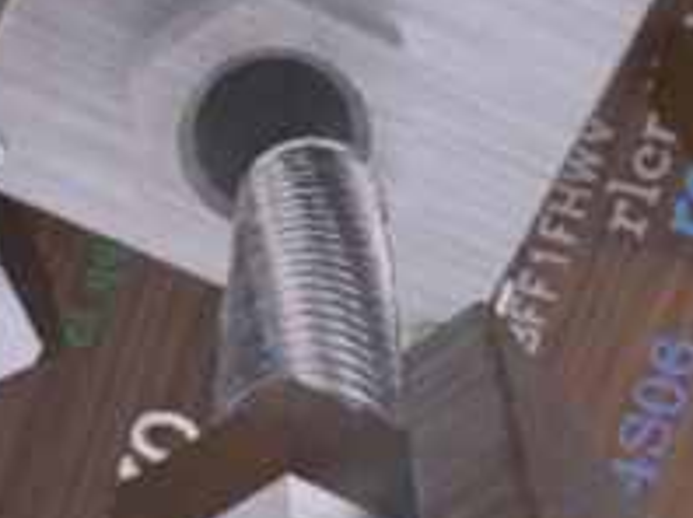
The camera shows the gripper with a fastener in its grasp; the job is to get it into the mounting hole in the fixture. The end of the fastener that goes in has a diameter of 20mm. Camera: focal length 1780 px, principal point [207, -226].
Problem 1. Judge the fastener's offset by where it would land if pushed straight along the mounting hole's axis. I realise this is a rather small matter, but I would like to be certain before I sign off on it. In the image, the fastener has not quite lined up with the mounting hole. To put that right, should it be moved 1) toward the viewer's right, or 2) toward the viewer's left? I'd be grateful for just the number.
2

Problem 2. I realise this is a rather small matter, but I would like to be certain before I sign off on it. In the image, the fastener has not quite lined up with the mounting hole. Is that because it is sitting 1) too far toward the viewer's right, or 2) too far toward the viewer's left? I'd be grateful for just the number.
1

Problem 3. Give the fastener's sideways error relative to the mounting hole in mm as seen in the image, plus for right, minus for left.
+3.0 mm

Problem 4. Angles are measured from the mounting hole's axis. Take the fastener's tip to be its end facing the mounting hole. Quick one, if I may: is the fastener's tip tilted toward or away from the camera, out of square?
Away

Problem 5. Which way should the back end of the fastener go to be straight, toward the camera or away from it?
Away from the camera, by 4°.

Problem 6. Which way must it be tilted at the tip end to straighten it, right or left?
left

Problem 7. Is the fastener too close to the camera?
No.

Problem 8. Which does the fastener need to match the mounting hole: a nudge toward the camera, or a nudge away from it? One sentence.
It needs a nudge toward the camera.

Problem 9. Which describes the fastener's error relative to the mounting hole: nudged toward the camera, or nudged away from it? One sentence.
It's nudged away from the camera.
